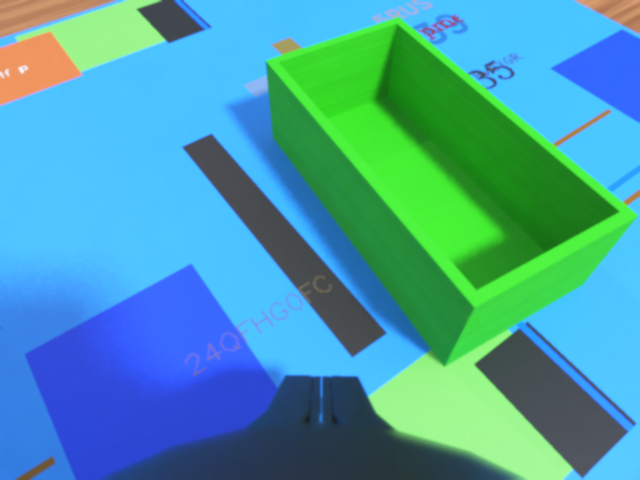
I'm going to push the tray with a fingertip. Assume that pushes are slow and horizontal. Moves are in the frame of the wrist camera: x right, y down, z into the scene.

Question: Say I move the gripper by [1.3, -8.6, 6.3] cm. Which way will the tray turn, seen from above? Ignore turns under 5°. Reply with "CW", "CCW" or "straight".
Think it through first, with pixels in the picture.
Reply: The push goes from [321, 418] to [354, 136].
In the picture, it goes mostly up.
The center of mass is at [416, 177]. Projected to the push's height, it's at [423, 148].
The push's line passes left of the center of mass.
Pushing up, left of the center of mass, turns it clockwise.
Answer: CW
